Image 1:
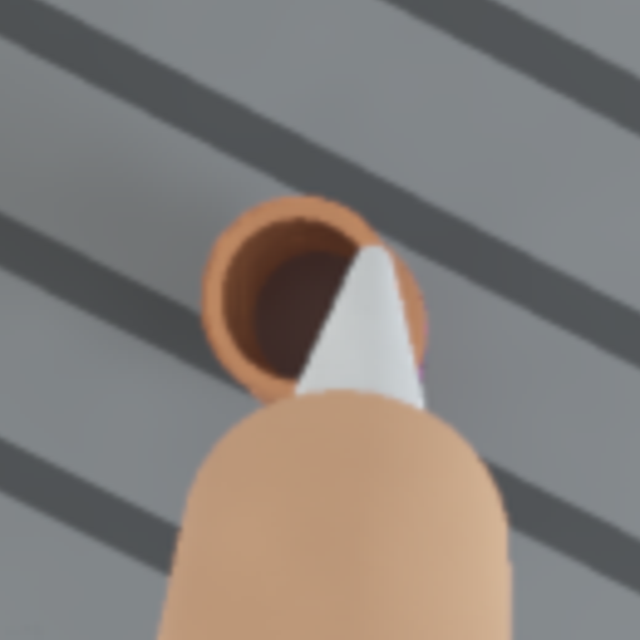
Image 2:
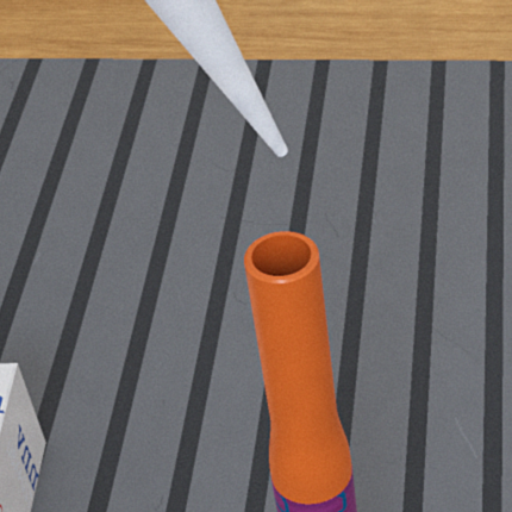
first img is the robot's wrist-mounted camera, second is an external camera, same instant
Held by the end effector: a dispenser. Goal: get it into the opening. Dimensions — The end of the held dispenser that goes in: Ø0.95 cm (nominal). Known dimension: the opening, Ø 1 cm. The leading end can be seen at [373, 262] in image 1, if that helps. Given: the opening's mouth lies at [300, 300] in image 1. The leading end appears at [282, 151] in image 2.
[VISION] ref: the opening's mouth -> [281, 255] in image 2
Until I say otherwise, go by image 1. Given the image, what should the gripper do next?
Tilt the dispenser's tail end 20 degrees toward the top of the picture, pivoting on its leading end. Move the dispenser 5.0 mm to the left and 1.1 mm toward the bottom of the picture. Then slide it straight in.
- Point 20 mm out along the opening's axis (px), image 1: [286, 287]
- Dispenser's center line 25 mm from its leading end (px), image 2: [205, 34]
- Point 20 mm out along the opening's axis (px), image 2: [268, 162]
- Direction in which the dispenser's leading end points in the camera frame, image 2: [0.34, 0.54, 0.77]
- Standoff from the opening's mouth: 25.6 mm
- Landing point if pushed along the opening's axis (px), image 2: [297, 272]
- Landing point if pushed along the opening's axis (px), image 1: [380, 283]

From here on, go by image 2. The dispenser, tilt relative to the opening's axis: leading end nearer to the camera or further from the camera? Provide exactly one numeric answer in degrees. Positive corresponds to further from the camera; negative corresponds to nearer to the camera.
+4
